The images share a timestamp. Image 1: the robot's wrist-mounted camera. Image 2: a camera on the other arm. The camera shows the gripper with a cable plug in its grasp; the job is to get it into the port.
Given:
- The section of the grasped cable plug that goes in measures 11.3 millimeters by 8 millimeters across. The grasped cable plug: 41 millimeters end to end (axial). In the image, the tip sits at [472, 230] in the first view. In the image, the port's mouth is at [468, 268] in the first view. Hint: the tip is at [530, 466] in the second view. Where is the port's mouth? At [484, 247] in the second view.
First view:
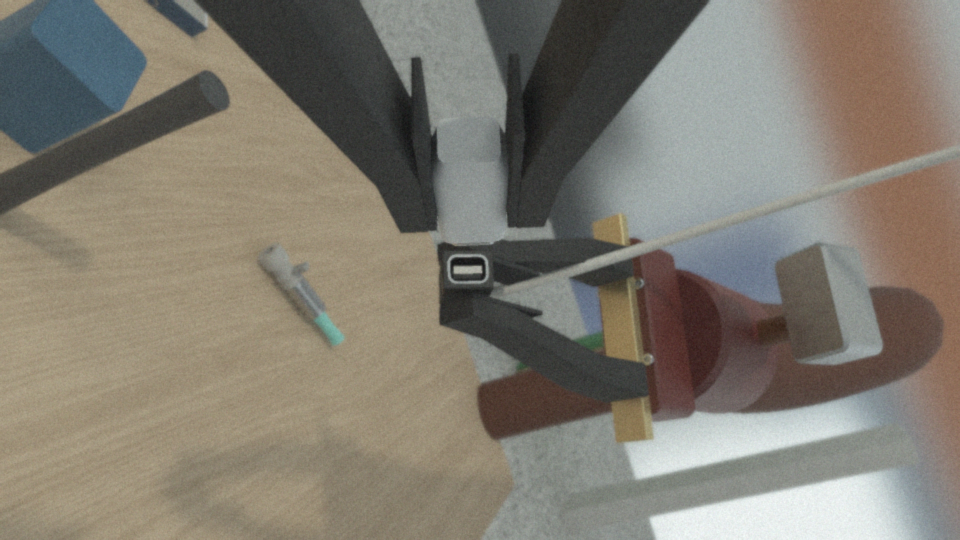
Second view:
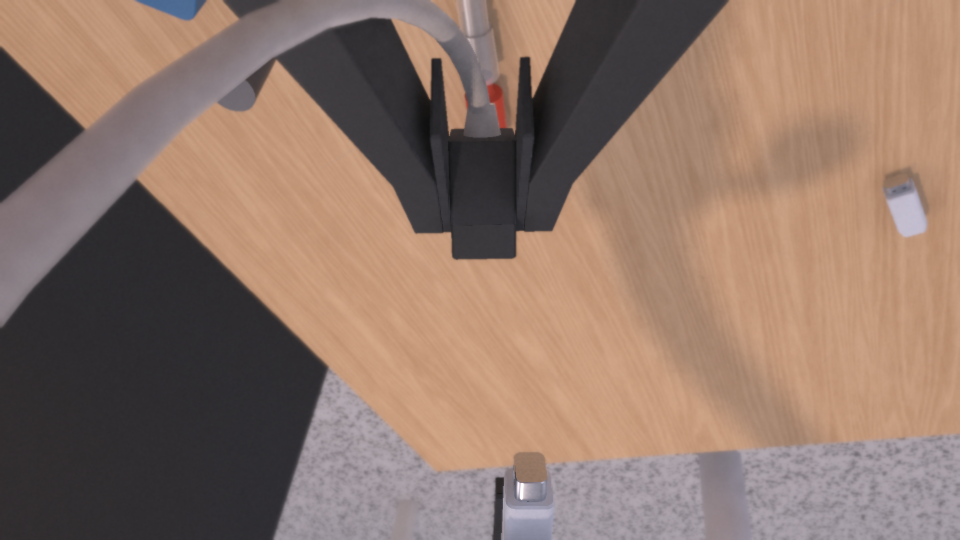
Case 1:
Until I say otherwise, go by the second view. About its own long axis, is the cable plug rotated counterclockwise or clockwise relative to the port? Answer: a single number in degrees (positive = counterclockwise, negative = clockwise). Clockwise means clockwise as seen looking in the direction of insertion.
0
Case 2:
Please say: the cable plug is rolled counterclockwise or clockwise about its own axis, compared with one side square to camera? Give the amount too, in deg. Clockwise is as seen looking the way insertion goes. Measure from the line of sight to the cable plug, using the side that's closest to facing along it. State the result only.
clockwise, 6 degrees
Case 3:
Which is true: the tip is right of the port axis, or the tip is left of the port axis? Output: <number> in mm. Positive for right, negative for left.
+10.4
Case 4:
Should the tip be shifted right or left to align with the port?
left
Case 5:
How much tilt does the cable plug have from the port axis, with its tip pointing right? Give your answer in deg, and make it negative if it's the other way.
+2
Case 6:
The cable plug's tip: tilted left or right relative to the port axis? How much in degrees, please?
right, 2 degrees
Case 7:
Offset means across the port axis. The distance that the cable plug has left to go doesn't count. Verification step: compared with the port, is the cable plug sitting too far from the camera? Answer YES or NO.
YES
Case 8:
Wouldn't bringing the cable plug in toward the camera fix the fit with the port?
Yes
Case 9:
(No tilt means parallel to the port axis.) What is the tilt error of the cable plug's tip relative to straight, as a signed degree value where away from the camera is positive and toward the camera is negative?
-6°
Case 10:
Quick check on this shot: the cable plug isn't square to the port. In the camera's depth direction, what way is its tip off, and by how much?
Toward the camera, 6°
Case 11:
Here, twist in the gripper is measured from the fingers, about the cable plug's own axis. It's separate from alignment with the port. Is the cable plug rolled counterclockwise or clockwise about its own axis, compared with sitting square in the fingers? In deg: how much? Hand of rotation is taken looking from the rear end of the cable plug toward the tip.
0 degrees
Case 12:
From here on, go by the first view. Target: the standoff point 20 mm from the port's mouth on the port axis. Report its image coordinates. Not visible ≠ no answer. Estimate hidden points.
[474, 246]
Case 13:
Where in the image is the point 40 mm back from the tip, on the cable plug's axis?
[468, 141]
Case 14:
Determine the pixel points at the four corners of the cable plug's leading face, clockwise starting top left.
[448, 216], [495, 214], [497, 244], [449, 246]
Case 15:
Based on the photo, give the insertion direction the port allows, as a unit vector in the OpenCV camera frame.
[-0.12, 0.32, 0.94]
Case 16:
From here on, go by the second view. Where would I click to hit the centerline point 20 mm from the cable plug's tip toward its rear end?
[526, 525]
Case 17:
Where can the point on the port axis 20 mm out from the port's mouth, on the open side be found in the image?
[485, 332]
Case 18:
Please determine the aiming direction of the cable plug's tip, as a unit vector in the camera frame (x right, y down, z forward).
[0.02, -0.90, -0.44]
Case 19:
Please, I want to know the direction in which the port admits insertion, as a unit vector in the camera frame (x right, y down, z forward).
[-0.01, -0.94, -0.34]
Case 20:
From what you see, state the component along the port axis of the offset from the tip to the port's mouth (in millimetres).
59.1 mm
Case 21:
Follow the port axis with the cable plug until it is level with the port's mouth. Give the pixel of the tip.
[531, 239]
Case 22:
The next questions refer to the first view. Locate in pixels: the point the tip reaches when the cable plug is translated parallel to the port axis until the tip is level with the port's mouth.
[455, 300]
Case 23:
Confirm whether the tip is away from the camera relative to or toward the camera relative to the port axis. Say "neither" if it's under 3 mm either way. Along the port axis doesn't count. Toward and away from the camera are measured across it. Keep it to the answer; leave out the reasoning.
toward
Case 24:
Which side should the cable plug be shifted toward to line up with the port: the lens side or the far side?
the far side
